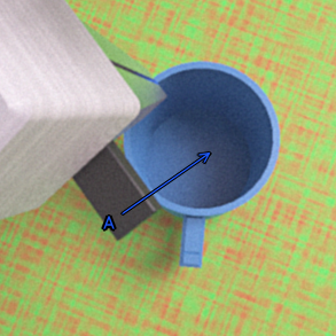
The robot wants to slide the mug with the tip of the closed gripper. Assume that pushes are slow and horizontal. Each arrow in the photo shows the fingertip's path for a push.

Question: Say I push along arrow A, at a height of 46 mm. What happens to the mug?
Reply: It slides along with almost no turn.

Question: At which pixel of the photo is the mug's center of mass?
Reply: [198, 163]

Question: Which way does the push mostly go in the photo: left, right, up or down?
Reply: right

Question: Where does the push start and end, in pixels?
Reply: From [122, 213] to [209, 153]
